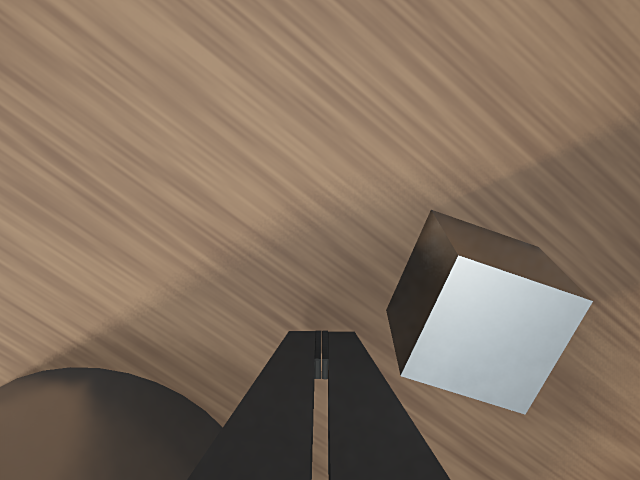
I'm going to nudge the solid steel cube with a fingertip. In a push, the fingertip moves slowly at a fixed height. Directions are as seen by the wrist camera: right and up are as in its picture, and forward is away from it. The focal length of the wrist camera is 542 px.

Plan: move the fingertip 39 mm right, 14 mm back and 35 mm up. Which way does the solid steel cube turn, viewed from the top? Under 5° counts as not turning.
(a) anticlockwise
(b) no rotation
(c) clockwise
c
